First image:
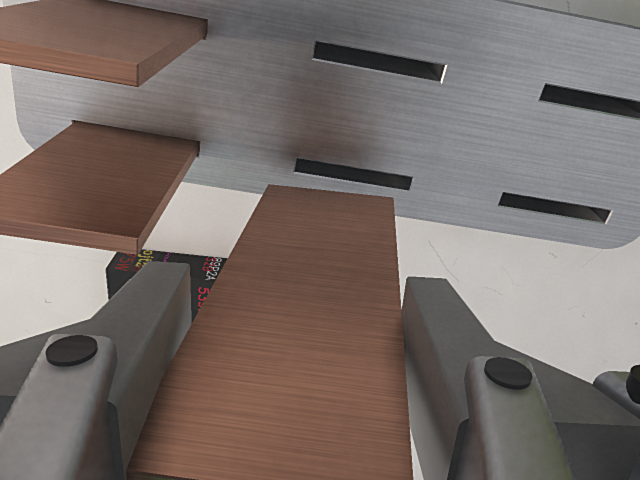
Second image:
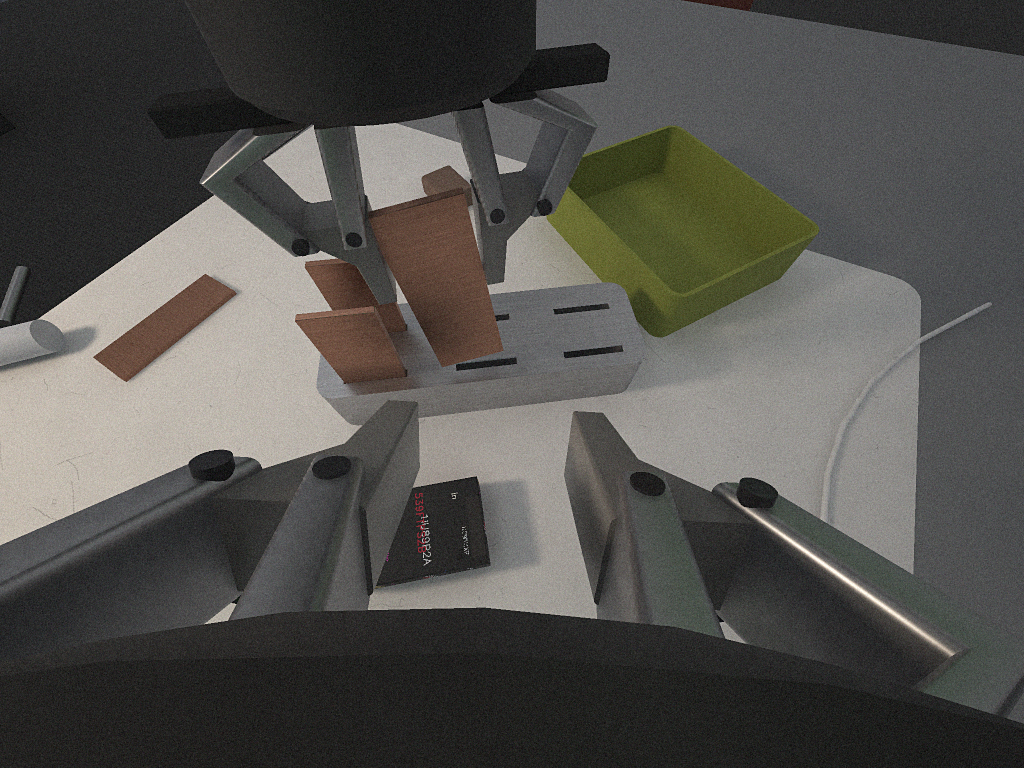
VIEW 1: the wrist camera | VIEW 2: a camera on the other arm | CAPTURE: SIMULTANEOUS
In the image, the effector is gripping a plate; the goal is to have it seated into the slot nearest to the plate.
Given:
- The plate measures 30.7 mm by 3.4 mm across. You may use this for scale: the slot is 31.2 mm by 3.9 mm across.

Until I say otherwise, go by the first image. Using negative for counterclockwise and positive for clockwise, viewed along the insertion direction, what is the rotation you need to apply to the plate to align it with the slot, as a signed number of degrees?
+6°

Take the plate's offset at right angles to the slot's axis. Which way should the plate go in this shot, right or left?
It should go right.

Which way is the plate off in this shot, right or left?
It's off to the left.

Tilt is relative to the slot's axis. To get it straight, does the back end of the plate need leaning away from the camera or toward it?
Away from the camera

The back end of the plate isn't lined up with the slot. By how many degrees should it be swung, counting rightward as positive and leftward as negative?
+6°

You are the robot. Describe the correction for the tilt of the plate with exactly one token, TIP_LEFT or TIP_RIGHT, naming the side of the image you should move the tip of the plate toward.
TIP_LEFT

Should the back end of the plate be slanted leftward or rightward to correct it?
It should be slanted rightward.
